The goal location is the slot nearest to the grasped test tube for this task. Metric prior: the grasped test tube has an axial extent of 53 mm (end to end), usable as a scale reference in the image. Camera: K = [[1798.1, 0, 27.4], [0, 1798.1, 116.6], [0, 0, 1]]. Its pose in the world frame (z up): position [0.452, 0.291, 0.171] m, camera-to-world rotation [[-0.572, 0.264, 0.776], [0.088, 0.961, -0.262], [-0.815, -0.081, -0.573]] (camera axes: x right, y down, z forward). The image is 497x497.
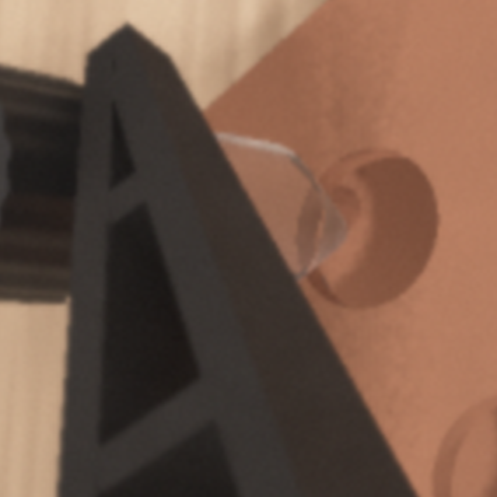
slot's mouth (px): [365, 227]
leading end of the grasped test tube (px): [331, 231]
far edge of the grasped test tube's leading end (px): [316, 225]
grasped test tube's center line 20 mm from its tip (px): [201, 212]
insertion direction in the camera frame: [0.67, 0.25, 0.70]
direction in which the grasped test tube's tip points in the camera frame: [0.66, 0.12, 0.74]
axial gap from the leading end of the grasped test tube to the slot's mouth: 2.5 mm
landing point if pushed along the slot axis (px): [347, 237]
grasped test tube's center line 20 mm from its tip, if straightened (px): [199, 181]
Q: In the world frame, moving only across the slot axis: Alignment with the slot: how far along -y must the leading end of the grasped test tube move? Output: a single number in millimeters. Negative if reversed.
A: 0.5
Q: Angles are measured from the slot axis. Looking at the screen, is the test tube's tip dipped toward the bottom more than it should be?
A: No
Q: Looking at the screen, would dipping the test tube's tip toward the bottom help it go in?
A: Yes
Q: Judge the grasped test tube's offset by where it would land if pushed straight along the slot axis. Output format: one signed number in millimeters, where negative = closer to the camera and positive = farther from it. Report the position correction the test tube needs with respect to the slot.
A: -1.5
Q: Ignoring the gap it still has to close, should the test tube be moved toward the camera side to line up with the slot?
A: Yes
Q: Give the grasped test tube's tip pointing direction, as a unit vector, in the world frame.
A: [0.23, -0.02, -0.97]
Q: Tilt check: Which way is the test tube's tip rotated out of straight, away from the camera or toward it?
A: The tip is rotated 4° away from the camera.
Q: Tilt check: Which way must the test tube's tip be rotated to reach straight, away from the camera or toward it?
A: The tip must be rotated 4° toward the camera.
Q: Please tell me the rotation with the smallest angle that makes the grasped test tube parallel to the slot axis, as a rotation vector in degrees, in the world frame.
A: [7, 0, 2]
